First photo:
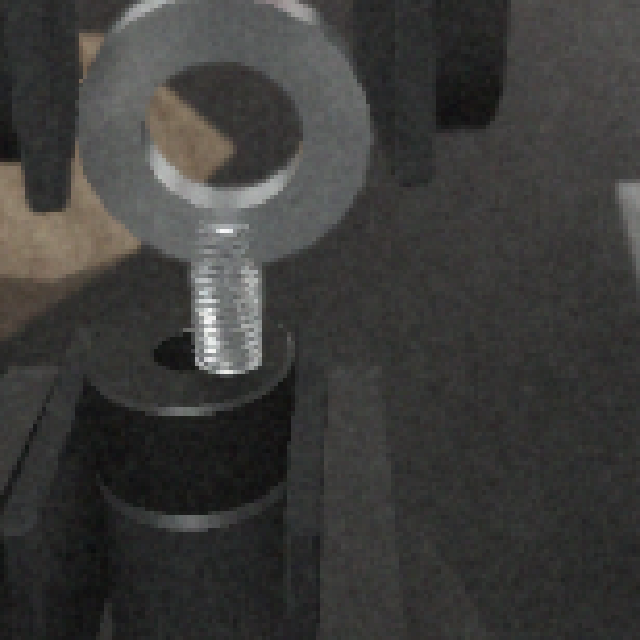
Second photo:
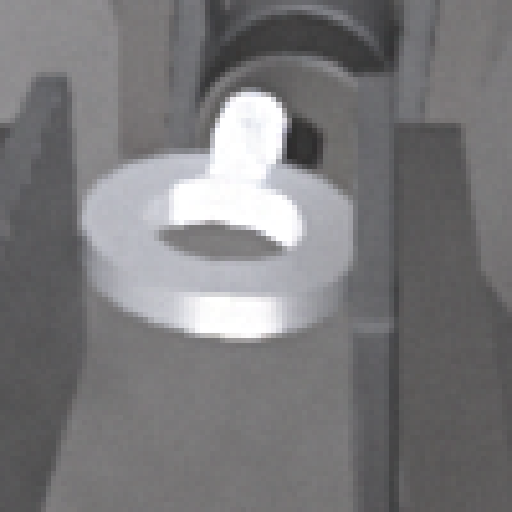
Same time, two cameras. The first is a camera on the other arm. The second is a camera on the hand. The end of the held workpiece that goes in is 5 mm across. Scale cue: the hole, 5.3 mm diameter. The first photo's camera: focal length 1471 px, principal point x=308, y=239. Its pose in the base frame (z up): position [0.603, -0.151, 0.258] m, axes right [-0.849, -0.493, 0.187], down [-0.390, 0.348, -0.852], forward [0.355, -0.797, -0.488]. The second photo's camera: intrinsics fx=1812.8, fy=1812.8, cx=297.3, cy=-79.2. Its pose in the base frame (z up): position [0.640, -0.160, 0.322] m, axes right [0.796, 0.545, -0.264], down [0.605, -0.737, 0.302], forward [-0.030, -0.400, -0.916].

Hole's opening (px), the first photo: x=189, y=349
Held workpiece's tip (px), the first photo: x=228, y=358
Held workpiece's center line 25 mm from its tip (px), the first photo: x=223, y=35
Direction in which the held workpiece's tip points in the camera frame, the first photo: [-0.01, 0.88, 0.48]
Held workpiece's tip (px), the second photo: x=253, y=121
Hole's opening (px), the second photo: x=290, y=147
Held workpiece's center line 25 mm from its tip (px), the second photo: x=209, y=289
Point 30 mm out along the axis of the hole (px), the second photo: x=257, y=360
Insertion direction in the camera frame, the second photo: [0.07, -0.34, 0.94]
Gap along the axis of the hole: 0.7 mm
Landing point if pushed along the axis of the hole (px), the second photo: x=254, y=117
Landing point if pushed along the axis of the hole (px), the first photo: x=228, y=365
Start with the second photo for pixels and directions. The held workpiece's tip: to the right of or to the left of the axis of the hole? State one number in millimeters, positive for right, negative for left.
-3.2
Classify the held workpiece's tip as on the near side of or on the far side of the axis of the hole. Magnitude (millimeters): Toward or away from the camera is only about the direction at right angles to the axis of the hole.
Near side, 2.0 mm
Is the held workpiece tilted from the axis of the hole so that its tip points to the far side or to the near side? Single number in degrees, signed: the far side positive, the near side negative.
-0.4
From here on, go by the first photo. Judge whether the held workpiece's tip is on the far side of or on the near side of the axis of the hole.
Near side
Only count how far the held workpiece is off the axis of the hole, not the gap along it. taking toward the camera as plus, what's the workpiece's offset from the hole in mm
+2.5 mm
